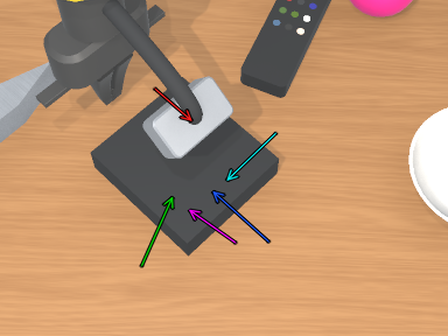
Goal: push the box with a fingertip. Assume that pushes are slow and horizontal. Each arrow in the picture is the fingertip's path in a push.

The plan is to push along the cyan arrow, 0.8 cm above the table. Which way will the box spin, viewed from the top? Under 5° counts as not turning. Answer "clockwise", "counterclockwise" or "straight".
clockwise
